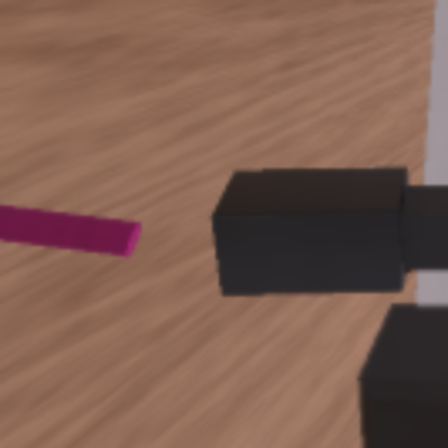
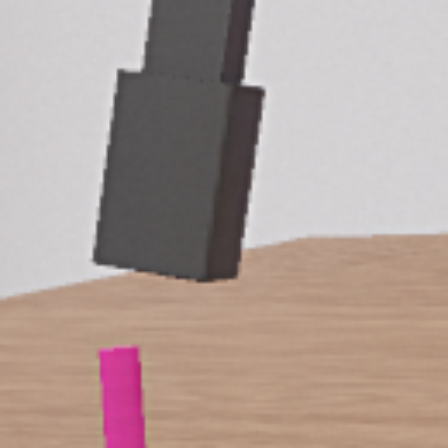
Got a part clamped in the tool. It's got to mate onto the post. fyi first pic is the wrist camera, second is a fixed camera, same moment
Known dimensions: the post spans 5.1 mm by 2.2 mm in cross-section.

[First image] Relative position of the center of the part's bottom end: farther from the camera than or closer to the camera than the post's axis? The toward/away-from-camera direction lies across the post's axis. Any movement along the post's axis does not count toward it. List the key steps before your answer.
The first image: leading end at (227, 231), post at (134, 239)
The second image: leading end at (165, 271), post at (118, 347)
Let g be the gap along the axis, d the offset away from the first image's camera, and s the offset downward in the first image
s ≈ -2.5 mm
In the first image it looks 11.1 mm out along the axis: 0.91 g + 0.42 d = 11.1
In the second image it looks 6.1 mm across the axis (right is positive): 0.62 d - 0.78 s = 6.1
Solving: g = 9.1 mm, d = 6.7 mm
Final answer: farther

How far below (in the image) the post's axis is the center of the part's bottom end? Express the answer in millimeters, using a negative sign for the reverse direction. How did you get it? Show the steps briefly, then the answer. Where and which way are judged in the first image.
Leading end at (227, 231), post at (134, 239)
Gap along the axis ≈ 9.2 mm
Pushed straight on, it lands at (160, 223)
Its miss has a component of 19.4 px up in the image
Scale that way ≈ 7.8 px/mm
Offset = 19.4 / 7.8 = 2.5 mm
Final answer: -2.5

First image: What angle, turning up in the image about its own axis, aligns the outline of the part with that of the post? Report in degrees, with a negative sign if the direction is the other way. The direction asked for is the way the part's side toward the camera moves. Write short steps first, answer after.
Across its leading end, its midline runs from (222, 190) to (232, 272)
Matched to the post, that would run from (218, 207) to (237, 254)
So it's rolled about 33° up in the image
Final answer: -33

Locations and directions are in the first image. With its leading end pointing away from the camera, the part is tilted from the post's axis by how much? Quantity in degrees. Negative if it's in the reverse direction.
-8

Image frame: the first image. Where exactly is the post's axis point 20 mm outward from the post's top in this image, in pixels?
(289, 259)

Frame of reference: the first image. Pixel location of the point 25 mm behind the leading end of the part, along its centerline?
(421, 227)

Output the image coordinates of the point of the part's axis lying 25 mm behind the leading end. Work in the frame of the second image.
(194, 60)

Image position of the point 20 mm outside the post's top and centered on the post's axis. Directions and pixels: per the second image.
(108, 182)

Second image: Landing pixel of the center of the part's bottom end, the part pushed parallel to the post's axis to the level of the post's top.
(169, 347)

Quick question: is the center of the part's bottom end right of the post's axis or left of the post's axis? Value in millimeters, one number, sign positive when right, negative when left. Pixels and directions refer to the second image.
6.1

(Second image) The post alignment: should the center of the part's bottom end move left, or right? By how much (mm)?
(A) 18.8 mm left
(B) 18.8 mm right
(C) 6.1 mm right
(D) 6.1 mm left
D
